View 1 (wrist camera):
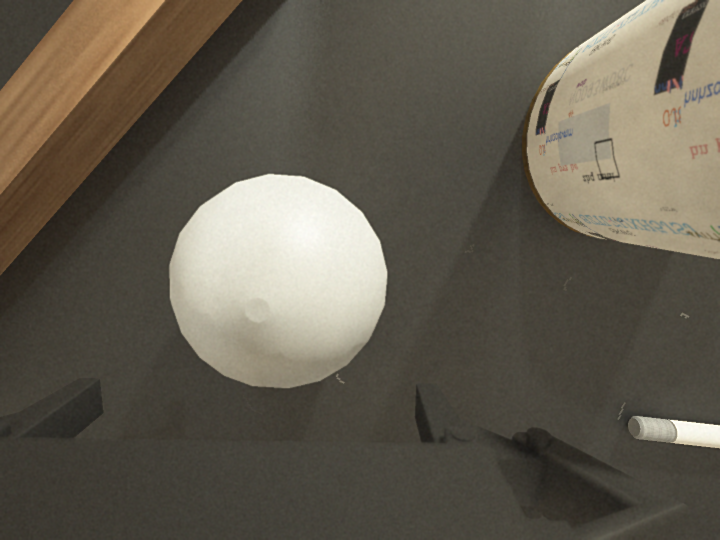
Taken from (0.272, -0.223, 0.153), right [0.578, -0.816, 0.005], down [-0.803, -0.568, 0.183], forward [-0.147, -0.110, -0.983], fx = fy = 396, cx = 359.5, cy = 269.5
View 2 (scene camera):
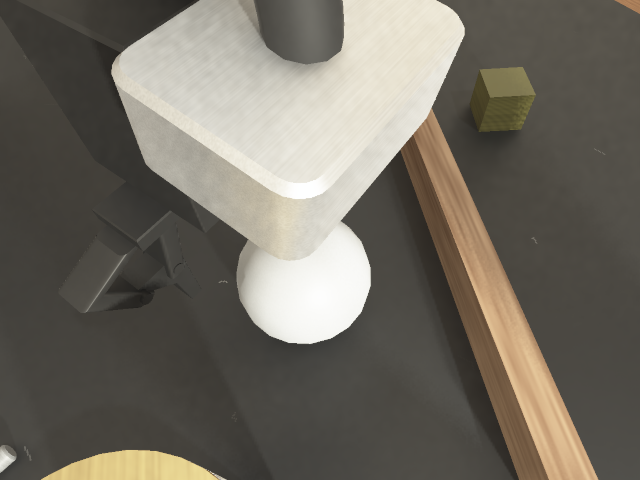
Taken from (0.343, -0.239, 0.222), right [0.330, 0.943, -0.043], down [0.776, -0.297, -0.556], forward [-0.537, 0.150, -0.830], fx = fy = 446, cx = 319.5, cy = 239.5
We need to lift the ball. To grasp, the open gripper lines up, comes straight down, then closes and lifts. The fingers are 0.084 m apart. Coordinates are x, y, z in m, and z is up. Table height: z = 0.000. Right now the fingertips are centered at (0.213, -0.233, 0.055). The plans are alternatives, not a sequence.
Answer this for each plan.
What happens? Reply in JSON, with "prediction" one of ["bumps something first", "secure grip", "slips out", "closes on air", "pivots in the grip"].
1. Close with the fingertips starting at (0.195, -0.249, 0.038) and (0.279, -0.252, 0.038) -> {"prediction": "slips out"}
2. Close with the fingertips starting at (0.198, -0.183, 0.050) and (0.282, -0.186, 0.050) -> {"prediction": "closes on air"}
